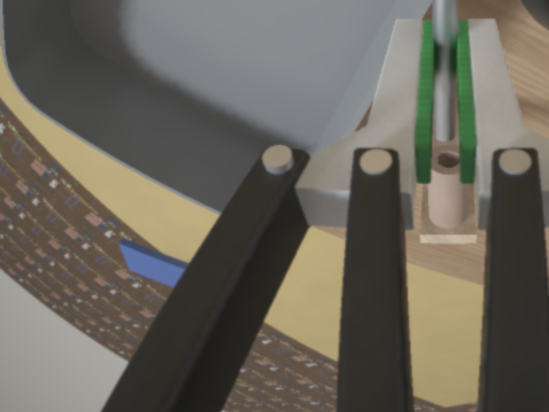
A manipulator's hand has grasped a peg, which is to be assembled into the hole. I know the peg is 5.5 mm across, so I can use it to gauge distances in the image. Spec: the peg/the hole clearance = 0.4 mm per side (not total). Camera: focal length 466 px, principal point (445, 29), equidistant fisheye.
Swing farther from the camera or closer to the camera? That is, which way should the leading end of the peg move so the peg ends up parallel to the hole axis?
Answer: Closer

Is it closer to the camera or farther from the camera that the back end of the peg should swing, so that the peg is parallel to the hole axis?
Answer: Farther

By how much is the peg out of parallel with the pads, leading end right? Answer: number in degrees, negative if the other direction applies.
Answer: 0

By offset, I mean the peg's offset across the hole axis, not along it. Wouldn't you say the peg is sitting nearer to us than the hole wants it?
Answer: Yes

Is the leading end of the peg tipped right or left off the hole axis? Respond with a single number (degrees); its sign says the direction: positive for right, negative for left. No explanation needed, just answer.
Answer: 0
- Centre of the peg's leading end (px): (445, 133)
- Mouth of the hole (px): (448, 159)
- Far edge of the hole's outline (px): (448, 151)

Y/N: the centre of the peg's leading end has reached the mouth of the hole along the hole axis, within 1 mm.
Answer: No
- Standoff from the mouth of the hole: 12.4 mm
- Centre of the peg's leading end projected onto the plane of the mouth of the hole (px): (445, 168)
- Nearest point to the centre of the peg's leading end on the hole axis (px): (448, 124)
